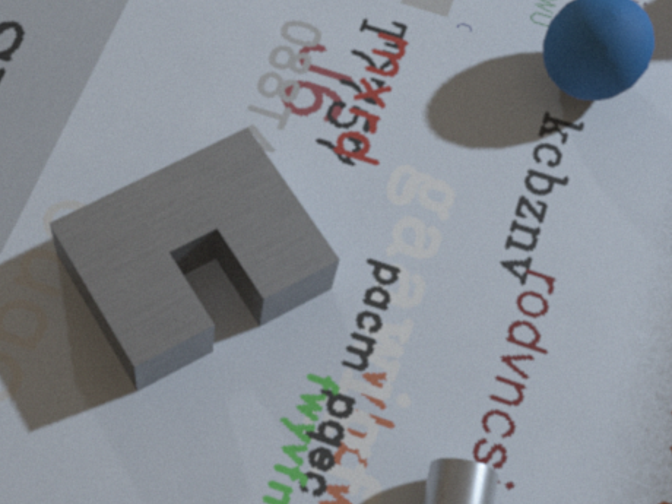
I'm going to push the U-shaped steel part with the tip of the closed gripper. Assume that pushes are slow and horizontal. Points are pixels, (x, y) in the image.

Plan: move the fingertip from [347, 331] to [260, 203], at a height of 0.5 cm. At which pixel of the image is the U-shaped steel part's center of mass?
[190, 252]

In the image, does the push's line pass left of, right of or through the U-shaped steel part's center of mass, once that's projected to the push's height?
Right of it

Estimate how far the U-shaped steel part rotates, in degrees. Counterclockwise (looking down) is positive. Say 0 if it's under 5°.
42
